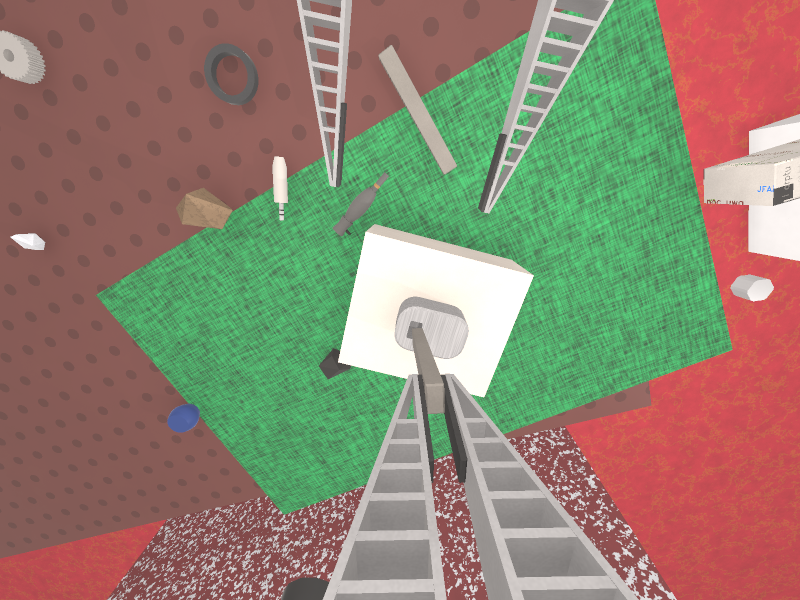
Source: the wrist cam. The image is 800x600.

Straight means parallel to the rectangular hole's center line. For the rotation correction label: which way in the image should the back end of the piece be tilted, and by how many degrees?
Left, 3°

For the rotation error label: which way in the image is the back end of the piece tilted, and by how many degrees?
Right, 3°

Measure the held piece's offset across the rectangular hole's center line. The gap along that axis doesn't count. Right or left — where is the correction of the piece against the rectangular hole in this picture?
Left

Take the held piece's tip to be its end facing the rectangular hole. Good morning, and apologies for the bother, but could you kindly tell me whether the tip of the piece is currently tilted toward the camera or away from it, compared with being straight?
Away

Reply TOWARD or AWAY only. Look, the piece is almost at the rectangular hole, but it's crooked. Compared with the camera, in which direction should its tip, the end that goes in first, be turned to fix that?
TOWARD

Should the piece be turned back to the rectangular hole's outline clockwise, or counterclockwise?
clockwise

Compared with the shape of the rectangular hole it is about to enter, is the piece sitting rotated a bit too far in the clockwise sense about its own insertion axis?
No

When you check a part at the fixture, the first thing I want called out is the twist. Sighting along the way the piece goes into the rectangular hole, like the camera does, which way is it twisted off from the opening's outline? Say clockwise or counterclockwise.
counterclockwise
